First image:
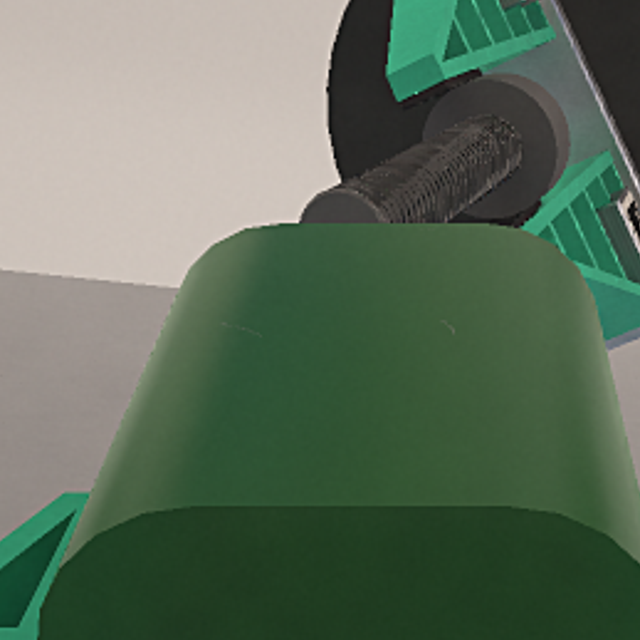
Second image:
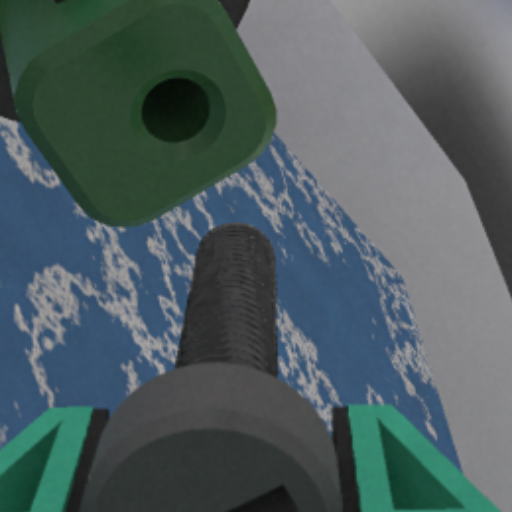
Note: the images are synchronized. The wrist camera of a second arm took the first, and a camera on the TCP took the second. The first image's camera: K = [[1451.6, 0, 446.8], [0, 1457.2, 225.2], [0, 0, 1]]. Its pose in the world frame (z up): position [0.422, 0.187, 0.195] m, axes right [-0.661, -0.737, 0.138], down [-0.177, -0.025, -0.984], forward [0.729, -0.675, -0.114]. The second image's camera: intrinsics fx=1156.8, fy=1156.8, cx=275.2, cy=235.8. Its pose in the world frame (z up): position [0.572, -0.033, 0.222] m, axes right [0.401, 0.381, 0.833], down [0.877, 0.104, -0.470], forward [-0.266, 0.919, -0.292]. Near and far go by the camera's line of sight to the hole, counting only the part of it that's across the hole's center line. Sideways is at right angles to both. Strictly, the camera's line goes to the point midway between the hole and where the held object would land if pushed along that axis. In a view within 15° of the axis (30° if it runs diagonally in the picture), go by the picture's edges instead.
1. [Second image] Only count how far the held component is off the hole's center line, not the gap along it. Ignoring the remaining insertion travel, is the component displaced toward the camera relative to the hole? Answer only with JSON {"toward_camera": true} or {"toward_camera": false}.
{"toward_camera": false}
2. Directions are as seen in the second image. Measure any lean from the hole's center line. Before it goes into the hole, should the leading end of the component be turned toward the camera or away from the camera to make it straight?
toward
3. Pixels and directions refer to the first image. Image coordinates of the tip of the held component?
x=341, y=236
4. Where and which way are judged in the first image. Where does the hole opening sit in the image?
x=362, y=376
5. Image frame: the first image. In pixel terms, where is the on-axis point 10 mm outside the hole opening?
x=369, y=322
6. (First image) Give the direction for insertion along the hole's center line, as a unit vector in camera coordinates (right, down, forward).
[0.00, 0.36, -0.93]
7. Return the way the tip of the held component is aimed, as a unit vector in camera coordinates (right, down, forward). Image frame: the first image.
[-0.30, 0.21, -0.93]
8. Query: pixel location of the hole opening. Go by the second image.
x=178, y=115
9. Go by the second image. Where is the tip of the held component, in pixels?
x=236, y=259
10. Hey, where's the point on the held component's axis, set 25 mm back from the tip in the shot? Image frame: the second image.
x=229, y=336
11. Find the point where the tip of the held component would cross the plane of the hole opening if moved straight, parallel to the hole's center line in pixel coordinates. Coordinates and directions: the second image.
x=180, y=144
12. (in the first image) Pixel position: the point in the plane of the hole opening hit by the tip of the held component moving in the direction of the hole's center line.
x=310, y=398
